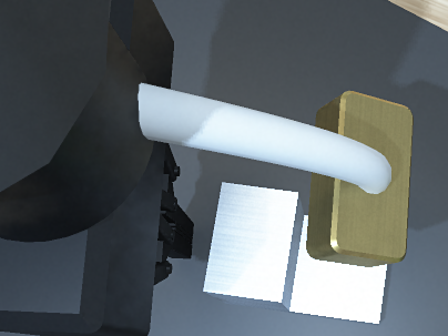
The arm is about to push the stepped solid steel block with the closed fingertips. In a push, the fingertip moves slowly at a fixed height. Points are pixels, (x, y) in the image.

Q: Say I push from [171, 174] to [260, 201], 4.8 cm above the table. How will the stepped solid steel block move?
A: It slides, and turns clockwise by about 15° (seen from above).
